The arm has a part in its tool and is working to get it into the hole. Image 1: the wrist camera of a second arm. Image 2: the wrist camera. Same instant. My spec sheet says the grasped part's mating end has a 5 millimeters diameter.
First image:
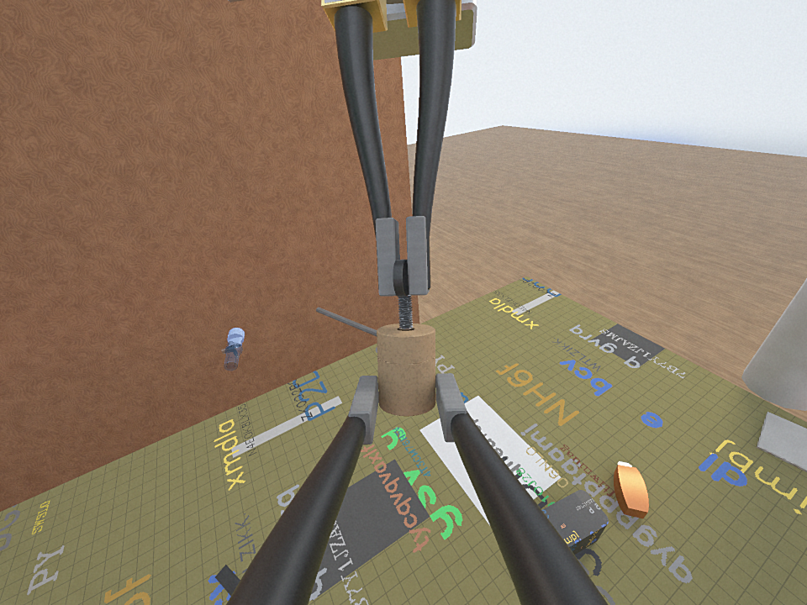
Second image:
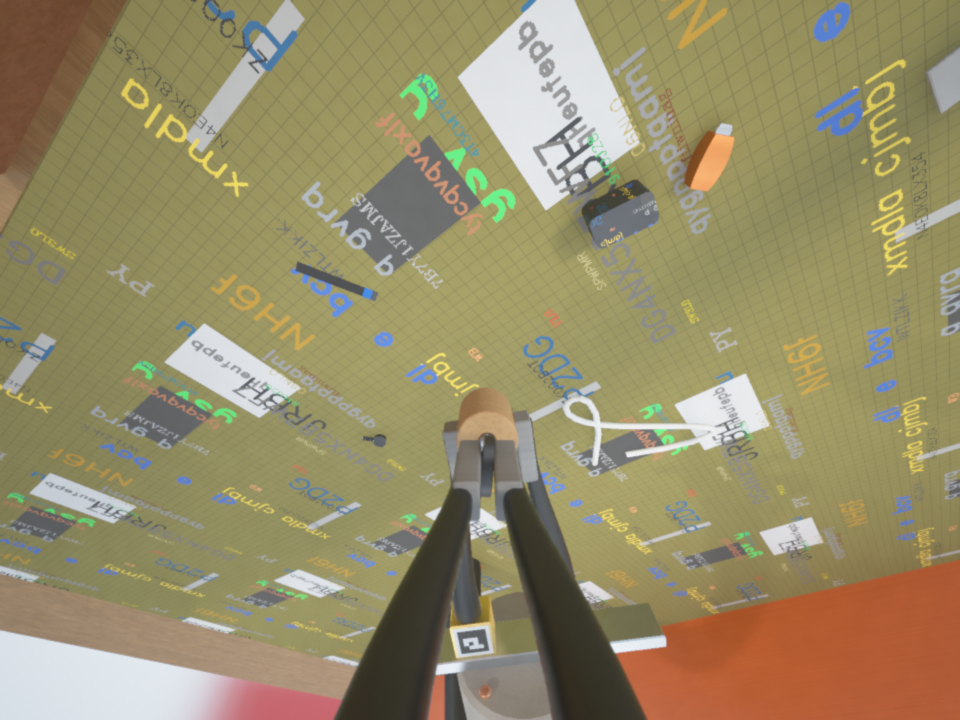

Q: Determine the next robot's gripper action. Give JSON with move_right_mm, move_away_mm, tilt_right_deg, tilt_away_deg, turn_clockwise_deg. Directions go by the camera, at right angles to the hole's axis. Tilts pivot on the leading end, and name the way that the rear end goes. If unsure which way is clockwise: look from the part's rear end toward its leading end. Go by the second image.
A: {"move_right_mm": 0.0, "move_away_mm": 0.2, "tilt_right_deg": 1, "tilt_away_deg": 1, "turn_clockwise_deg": 0}
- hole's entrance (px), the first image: (405, 328)
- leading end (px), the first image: (406, 328)
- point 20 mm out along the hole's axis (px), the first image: (404, 269)
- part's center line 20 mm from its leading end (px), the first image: (403, 268)
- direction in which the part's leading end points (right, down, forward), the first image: [0.04, 0.99, 0.11]
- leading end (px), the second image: (487, 440)
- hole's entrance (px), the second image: (487, 441)
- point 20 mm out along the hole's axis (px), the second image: (489, 472)
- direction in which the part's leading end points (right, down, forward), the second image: [0.01, -0.20, 0.98]
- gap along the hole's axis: 0.2 mm
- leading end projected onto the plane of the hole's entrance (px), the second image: (487, 440)
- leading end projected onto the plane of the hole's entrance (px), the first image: (406, 328)
